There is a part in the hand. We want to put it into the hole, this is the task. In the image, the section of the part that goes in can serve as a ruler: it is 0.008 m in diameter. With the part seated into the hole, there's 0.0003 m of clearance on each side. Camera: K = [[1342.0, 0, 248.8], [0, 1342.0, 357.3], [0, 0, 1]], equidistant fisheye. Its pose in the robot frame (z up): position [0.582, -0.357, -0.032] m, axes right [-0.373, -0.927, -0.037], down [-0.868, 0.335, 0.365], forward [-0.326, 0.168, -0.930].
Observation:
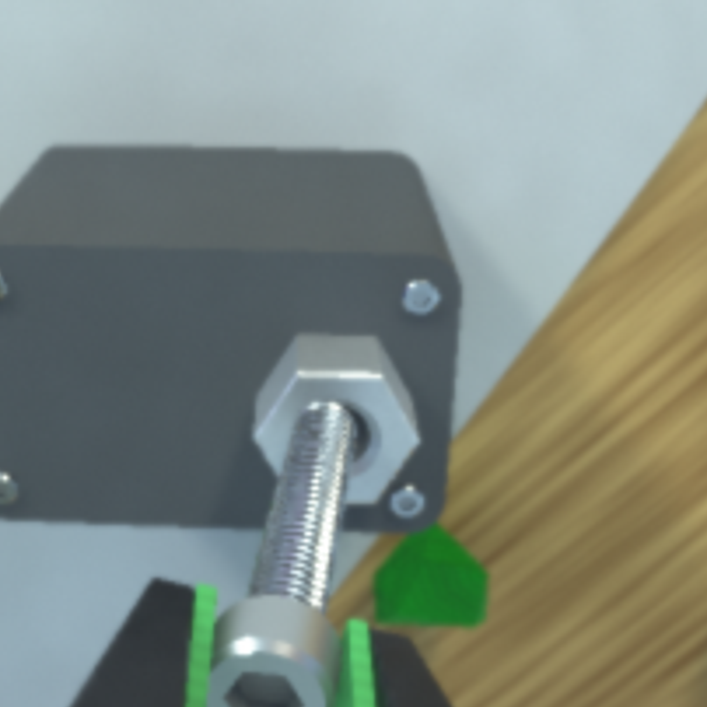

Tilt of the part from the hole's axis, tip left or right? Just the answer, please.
right
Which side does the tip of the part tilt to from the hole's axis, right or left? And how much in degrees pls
right, 7°
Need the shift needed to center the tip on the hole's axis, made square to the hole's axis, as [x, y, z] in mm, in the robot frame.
[-2.6, -0.6, 0.0]
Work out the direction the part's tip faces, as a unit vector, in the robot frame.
[-0.01, -0.11, -0.99]
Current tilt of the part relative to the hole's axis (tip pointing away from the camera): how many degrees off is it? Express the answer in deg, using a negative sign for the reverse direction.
-1
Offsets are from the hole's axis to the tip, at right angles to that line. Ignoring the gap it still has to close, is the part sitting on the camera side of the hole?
Yes
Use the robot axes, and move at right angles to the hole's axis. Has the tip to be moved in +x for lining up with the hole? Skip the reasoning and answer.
no
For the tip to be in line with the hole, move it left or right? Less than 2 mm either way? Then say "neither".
neither
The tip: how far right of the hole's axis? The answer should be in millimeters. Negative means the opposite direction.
-1.4
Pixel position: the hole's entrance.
(336, 441)
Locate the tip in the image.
(325, 429)
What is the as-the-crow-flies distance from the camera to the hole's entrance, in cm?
16.6 cm
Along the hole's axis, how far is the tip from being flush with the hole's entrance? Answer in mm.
1.5 mm
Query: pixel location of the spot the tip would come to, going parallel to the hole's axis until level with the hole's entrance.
(325, 424)
